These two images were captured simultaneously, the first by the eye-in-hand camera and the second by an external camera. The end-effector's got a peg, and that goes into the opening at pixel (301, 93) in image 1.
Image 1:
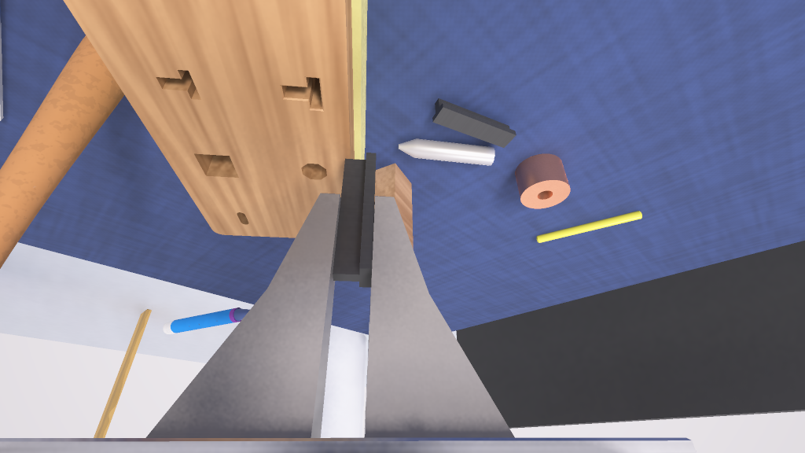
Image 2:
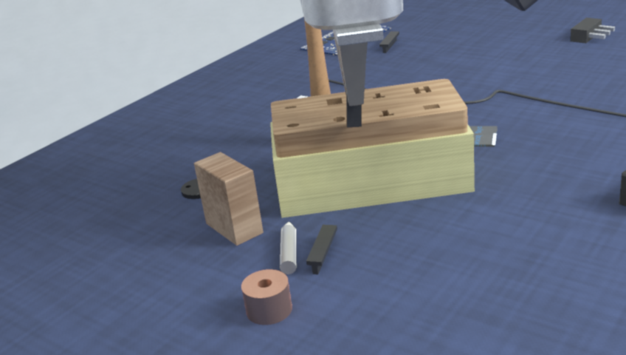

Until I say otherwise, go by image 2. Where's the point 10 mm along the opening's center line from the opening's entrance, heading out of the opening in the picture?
(384, 98)
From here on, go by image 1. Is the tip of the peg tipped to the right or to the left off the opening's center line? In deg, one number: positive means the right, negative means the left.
+0.5
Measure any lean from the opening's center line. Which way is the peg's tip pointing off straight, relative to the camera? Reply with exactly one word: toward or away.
away
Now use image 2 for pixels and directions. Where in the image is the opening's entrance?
(385, 112)
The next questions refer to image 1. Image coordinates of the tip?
(360, 163)
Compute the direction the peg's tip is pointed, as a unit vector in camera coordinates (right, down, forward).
[-0.02, -0.80, 0.60]
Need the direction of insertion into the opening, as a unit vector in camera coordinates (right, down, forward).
[-0.01, -0.85, 0.53]
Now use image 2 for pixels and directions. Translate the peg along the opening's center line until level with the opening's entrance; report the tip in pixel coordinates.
(353, 127)
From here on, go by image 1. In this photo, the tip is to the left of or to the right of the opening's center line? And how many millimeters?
Right, 18.3 mm
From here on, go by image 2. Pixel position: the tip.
(353, 124)
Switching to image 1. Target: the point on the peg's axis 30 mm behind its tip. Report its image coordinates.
(354, 244)
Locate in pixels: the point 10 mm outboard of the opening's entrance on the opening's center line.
(296, 121)
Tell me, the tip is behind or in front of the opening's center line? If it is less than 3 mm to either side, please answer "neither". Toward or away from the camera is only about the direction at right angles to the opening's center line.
Behind
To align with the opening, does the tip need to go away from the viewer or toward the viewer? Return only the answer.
Toward
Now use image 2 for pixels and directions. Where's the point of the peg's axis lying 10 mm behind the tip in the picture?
(353, 109)
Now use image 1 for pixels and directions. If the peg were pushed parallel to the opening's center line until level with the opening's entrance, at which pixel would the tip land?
(360, 158)
